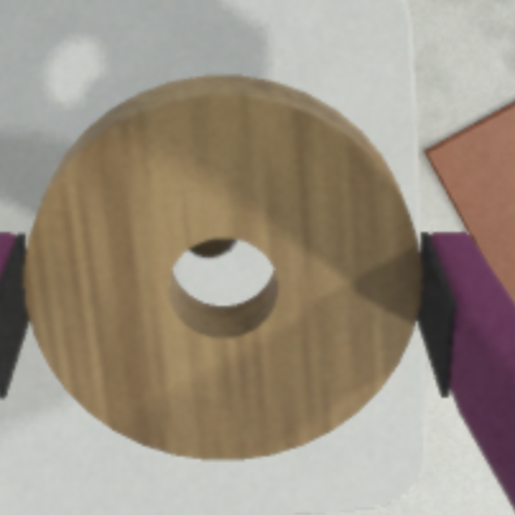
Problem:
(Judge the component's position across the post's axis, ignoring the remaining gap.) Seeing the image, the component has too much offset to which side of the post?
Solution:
The right
